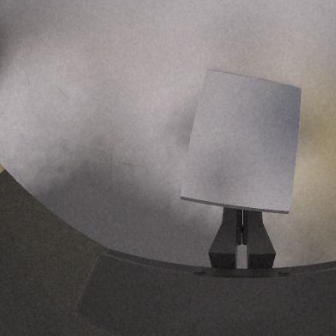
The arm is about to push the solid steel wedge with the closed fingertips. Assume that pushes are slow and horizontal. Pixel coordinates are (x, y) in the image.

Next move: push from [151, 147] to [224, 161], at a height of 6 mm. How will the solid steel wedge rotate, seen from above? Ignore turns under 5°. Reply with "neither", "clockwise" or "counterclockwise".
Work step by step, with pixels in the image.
In the image, it goes mostly right.
The center of mass is at [242, 144]. Projected to the push's height, it's at [243, 137].
The push's line passes below the center of mass.
Pushing right, below the center of mass, turns it counterclockwise.
Answer: counterclockwise
